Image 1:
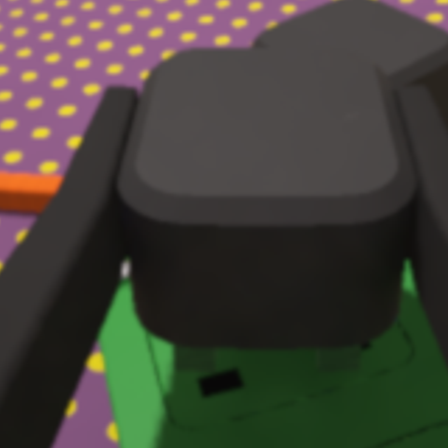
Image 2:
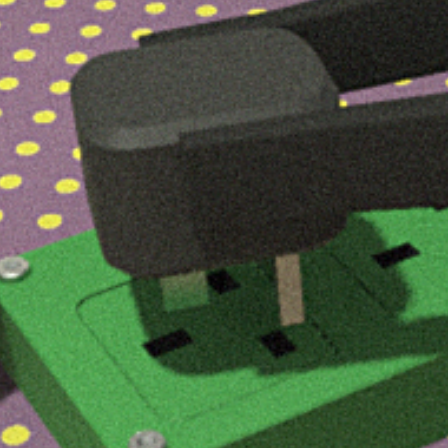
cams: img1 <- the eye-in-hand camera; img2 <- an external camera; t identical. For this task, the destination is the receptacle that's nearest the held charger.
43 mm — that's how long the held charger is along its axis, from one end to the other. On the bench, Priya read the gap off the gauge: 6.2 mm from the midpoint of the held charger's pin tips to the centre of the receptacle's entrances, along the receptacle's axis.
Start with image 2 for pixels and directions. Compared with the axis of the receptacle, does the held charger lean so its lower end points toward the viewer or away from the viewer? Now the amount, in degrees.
7° toward

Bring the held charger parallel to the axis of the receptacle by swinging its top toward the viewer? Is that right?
Yes

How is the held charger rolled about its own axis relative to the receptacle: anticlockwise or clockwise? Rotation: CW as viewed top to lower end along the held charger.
Clockwise

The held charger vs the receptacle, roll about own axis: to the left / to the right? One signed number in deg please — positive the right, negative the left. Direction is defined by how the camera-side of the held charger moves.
-16

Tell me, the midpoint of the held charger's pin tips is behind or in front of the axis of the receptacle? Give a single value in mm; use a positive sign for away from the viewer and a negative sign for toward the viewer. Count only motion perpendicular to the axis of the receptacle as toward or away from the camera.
1.1

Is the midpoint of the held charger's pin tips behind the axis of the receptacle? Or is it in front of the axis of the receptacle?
Behind

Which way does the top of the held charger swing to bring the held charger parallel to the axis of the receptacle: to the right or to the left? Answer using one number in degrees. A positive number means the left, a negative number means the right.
-2

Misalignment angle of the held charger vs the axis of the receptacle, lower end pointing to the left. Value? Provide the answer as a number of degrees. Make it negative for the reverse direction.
-2

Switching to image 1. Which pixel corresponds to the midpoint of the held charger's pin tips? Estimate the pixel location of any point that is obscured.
(266, 323)

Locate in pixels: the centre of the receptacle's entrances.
(268, 327)

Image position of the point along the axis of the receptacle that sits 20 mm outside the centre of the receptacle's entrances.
(252, 248)

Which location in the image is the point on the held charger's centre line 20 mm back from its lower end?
(266, 237)

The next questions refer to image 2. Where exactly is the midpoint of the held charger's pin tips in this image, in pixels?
(225, 297)

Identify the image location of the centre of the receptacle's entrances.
(204, 329)

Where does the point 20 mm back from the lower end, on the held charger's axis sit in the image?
(214, 199)

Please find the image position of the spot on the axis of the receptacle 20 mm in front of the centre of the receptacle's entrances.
(195, 241)

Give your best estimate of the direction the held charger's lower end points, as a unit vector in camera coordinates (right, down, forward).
[0.08, 0.81, 0.59]

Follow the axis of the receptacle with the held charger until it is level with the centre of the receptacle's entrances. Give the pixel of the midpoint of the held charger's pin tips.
(227, 323)

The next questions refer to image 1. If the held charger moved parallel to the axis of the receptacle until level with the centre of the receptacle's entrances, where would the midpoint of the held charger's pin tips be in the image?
(271, 346)
